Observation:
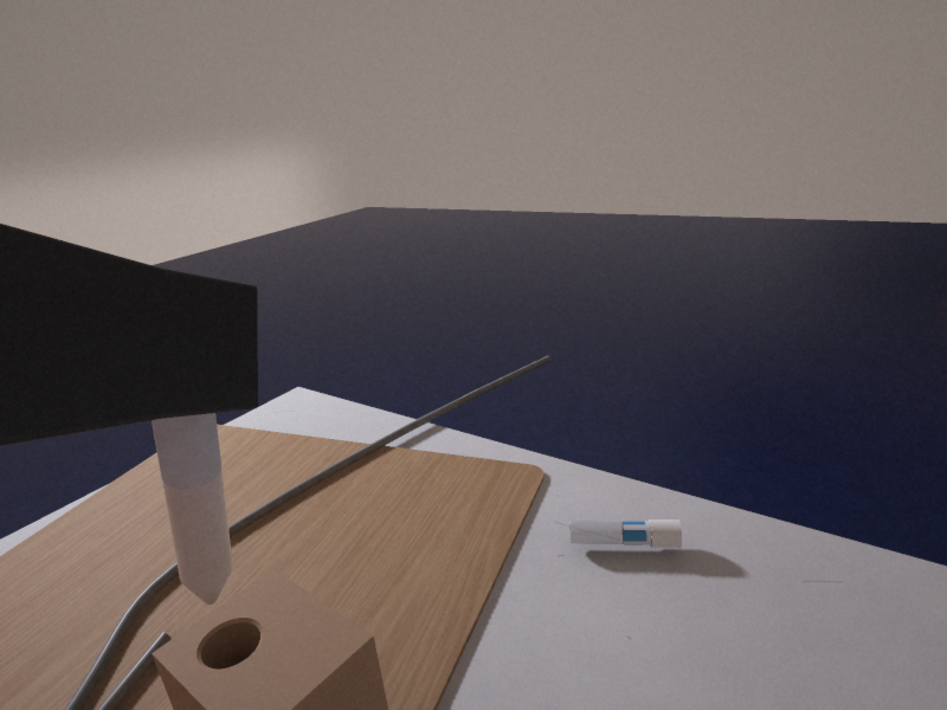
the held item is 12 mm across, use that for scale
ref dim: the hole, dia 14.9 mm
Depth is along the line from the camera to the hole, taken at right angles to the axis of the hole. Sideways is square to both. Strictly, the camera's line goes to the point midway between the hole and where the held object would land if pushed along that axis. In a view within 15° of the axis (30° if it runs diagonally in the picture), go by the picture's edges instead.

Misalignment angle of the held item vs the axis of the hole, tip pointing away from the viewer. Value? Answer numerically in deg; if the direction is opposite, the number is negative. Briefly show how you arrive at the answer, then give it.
If it were straight, the held item would be seen about 52° from end-on
It's seen about 41° from end-on
Its top leans 52 - 41 = 11° toward the viewer, so its tip points away from the viewer
So: +11
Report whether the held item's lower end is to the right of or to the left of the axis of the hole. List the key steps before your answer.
Tip at (210, 599), hole at (230, 642)
Gap along the axis ≈ 14.7 mm
Pushed straight in, it lands at (225, 643)
Its miss has a component of 5.4 px to the left
Scale that way ≈ 4.37 px/mm
Offset = 5.4 / 4.37 = 1.2 mm
So: left
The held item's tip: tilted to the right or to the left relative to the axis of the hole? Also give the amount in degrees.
left, 6°
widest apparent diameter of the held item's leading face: 13 px
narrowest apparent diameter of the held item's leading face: 9 px
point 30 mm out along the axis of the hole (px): (200, 550)
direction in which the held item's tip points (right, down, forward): [-0.11, 0.86, 0.49]
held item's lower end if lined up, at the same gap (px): (216, 598)
